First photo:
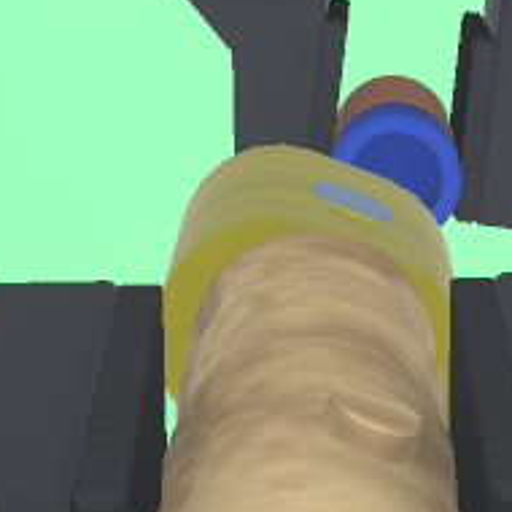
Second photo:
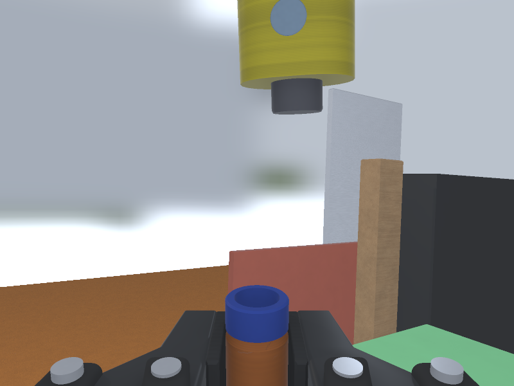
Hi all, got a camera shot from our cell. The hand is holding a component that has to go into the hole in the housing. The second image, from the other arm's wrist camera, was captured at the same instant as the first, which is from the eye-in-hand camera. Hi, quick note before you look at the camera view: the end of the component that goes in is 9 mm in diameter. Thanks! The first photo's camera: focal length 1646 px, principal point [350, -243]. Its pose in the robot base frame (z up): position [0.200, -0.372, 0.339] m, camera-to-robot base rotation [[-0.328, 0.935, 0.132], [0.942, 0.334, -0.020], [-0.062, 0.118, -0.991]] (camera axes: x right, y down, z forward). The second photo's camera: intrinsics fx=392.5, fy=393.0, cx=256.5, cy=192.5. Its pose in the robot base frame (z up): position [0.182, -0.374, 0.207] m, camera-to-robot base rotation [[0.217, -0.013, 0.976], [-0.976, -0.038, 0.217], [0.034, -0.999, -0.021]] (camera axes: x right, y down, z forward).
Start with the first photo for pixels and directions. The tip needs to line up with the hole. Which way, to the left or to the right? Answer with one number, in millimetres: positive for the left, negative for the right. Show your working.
Tip at [315, 234], hole at [395, 179]
Gap along the axis ≈ 36.3 mm
Pushed straight in, it lands at [327, 136]
Its miss has a component of 68.3 px to the left
Scale that way ≈ 10.27 px/mm
Offset = 68.3 / 10.27 = 6.7 mm
=> -6.7
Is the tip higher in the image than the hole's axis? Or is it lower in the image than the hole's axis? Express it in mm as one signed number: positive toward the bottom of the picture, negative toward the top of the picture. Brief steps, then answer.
Tip at [315, 234], hole at [395, 179]
Gap along the axis ≈ 36.3 mm
Pushed straight in, it lands at [327, 136]
Its miss has a component of 42.7 px toward the top of the picture
Scale that way ≈ 10.33 px/mm
Offset = 42.7 / 10.33 = 4.1 mm
=> -4.1
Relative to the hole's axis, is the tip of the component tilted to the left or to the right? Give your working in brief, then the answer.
Tip at [315, 234]
30 mm back along its center line: [311, 399]
If it were straight, that would be at [297, 373]
The difference has a component of 14.1 px to the right
At about 17.47 px/mm, that's 14.1 / 17.47 = 0.8 mm
Its tail end leans asin(0.8 / 30) = 2° that way, so its tip points to the left
=> Left
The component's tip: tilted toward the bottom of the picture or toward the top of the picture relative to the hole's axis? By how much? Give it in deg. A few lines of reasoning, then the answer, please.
Tip at [315, 234]
30 mm back along its center line: [311, 399]
If it were straight, that would be at [297, 373]
The difference has a component of 26.6 px toward the bottom of the picture
At about 17.64 px/mm, that's 26.6 / 17.64 = 1.5 mm
Its tail end leans asin(1.5 / 30) = 3° that way, so its tip points toward the top of the picture
=> 3 degrees up
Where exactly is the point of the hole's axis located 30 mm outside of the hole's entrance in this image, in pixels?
[401, 266]
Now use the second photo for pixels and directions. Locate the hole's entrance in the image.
[257, 297]
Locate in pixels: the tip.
[297, 112]
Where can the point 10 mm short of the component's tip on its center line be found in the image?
[295, 54]
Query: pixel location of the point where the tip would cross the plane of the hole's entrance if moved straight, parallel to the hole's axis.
[293, 304]
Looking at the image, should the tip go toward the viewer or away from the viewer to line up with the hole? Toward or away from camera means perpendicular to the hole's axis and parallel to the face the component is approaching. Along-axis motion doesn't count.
Away
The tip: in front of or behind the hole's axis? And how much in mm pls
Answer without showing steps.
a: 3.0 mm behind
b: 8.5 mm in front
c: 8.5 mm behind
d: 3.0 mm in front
d
